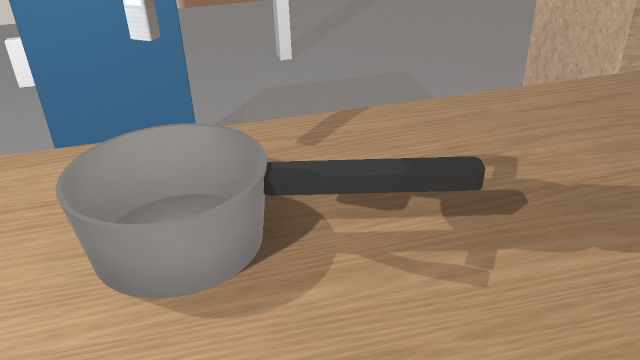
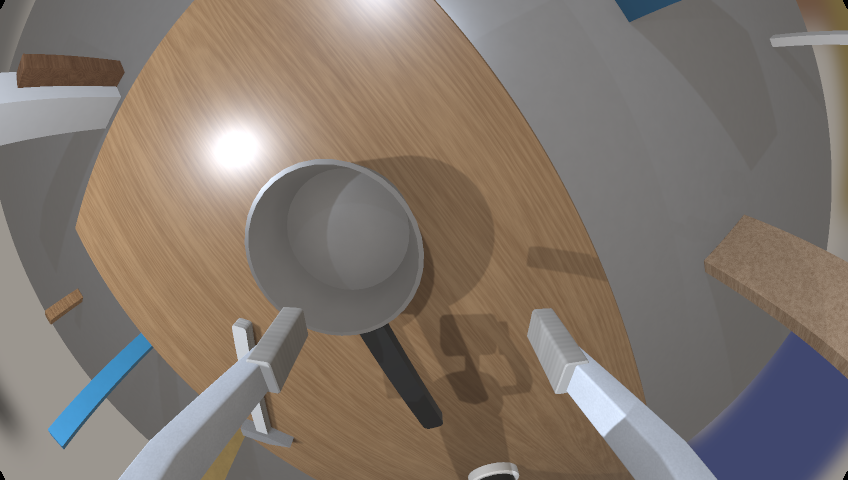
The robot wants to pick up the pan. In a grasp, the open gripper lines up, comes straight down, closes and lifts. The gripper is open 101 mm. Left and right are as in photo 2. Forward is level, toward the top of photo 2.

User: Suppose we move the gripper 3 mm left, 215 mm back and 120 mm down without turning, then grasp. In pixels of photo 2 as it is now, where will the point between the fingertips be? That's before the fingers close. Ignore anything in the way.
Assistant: (417, 414)

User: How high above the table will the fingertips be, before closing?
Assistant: 27 mm

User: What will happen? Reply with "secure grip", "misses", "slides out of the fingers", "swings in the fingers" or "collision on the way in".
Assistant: misses
